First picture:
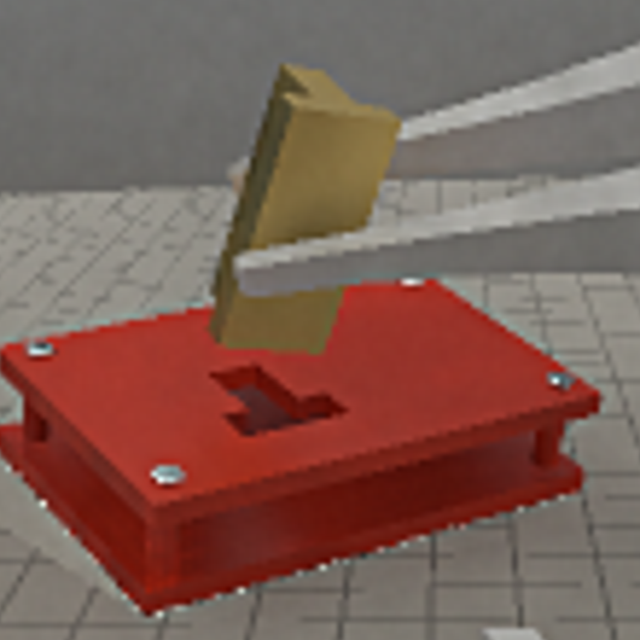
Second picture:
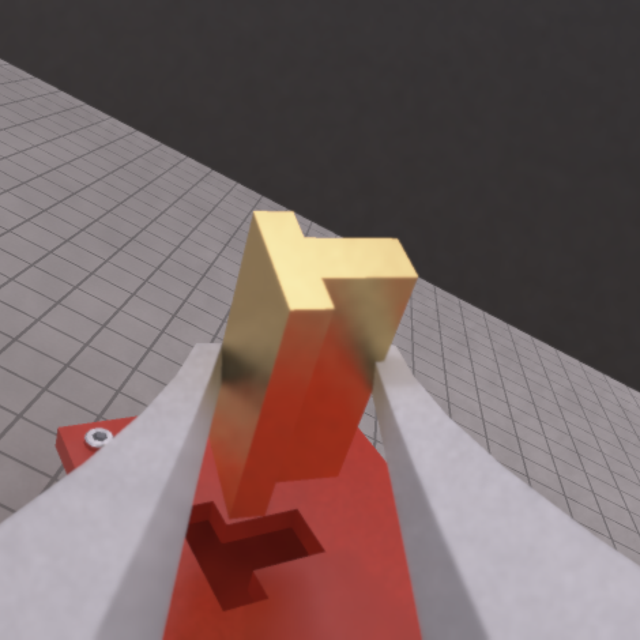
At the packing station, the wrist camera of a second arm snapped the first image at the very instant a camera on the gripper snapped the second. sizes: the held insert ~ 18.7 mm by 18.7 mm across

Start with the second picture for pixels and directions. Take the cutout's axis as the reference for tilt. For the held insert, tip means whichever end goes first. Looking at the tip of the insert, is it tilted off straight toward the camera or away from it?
Away

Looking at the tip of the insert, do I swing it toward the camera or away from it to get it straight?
Toward

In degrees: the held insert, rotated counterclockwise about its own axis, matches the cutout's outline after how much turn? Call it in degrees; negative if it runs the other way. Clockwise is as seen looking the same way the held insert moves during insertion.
+10.6

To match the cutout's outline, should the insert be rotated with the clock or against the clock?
against

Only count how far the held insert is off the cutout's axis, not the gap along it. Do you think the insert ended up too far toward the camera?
No

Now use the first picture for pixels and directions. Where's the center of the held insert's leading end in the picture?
(250, 321)

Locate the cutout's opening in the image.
(264, 396)

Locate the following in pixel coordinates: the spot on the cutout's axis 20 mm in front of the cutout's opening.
(277, 287)

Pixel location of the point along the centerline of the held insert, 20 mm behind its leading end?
(285, 212)

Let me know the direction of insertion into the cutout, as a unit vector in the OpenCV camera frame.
[-0.10, 0.85, 0.52]

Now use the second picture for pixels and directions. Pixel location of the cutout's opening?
(255, 543)

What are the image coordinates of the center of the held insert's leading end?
(274, 461)

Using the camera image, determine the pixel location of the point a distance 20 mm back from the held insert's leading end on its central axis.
(303, 372)

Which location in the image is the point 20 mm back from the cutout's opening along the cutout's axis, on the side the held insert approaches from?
(283, 445)

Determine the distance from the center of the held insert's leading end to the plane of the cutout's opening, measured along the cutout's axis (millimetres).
13.7

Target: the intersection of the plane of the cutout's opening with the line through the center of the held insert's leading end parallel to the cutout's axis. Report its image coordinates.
(256, 526)

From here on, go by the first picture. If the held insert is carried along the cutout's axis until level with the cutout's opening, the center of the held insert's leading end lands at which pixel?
(242, 395)

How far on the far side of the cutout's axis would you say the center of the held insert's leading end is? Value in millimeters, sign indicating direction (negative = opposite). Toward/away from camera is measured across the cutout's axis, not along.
-0.4
